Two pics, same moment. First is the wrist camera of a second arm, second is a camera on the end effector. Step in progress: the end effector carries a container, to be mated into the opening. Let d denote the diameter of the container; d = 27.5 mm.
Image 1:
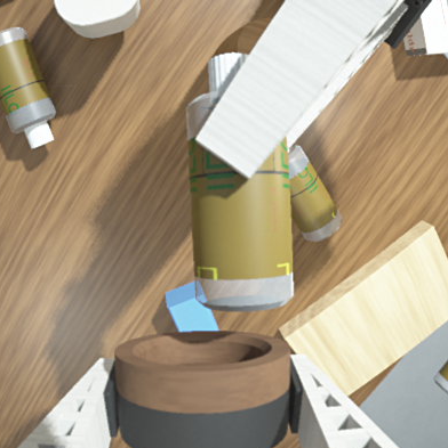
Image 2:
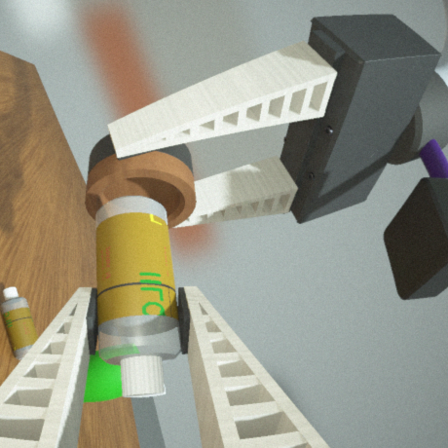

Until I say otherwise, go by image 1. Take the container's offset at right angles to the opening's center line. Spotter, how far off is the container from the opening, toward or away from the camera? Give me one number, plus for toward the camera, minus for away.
-3.5 mm
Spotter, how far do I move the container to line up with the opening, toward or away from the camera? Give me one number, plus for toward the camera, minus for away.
+3.5 mm
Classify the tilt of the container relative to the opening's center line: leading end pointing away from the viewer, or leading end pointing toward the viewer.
Away
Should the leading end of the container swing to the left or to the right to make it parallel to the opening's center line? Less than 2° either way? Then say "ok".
ok
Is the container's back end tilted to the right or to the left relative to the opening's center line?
Left
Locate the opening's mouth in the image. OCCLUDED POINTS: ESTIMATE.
x=202, y=347
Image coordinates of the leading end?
x=244, y=302
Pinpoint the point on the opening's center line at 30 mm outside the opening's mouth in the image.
x=200, y=239
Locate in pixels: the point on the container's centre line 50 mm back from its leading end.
x=236, y=125
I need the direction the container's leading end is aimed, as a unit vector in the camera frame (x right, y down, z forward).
[0.05, 0.99, 0.12]
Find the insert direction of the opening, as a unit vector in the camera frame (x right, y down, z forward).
[0.02, 1.00, 0.06]
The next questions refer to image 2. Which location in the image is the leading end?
x=130, y=212
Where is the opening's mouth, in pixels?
x=140, y=205
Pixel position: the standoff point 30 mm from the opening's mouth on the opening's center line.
x=141, y=267
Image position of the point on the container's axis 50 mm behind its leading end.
x=139, y=338
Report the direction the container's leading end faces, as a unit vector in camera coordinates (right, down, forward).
[-0.07, -0.84, 0.53]
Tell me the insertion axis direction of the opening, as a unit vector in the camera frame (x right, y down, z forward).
[-0.01, -0.83, 0.55]
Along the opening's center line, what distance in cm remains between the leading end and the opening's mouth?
1.18 cm
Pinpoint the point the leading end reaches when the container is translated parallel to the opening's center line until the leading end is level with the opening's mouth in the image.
x=130, y=188
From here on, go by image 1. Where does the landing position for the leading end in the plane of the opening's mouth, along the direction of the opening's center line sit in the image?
x=244, y=343
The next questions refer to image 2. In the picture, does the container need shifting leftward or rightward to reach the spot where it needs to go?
It needs shifting rightward.
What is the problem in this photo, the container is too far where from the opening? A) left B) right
A
